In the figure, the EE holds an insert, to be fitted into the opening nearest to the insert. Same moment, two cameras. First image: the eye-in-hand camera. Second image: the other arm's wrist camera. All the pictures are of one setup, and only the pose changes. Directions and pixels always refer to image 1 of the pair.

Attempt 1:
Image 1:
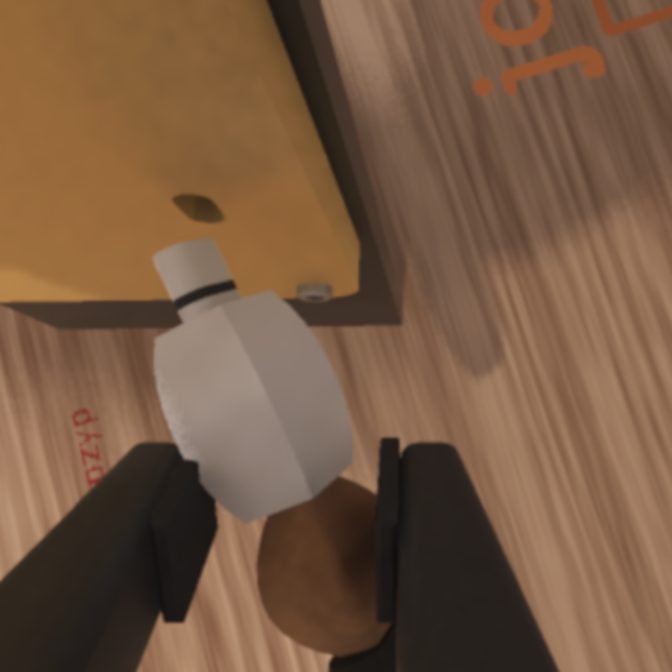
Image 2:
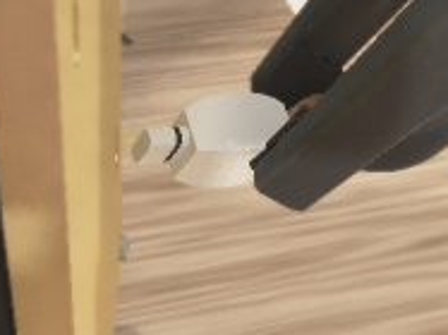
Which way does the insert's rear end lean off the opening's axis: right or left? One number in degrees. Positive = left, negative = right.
-27
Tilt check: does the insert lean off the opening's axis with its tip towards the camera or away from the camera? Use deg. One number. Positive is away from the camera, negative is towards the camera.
-6
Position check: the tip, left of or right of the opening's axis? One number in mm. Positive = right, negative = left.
-1.3

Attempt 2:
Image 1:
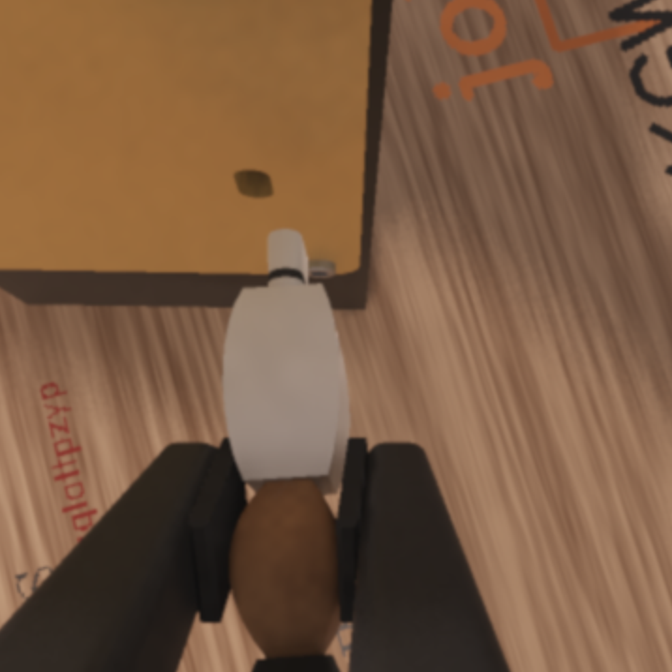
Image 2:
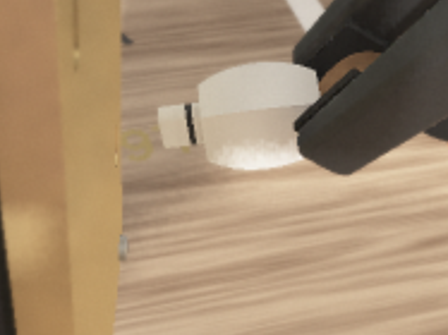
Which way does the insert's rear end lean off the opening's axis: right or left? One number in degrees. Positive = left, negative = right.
-2
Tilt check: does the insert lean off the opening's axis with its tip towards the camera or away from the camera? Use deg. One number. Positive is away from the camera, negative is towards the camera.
10
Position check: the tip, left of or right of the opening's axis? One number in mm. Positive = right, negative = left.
3.6

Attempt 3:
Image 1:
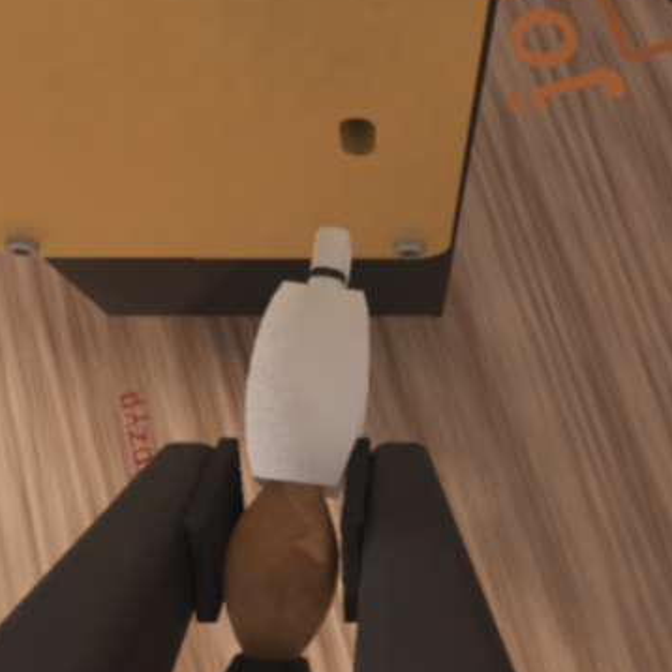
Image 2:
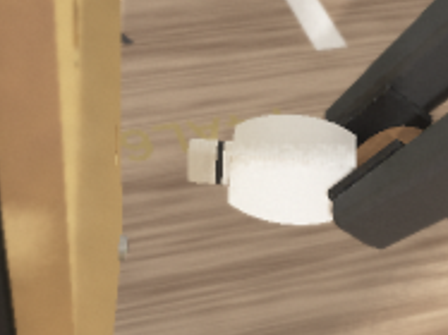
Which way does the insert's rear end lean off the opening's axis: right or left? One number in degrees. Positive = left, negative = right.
7
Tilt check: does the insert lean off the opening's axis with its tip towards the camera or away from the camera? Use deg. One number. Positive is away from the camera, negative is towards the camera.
2
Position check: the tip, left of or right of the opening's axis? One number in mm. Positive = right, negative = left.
-2.1
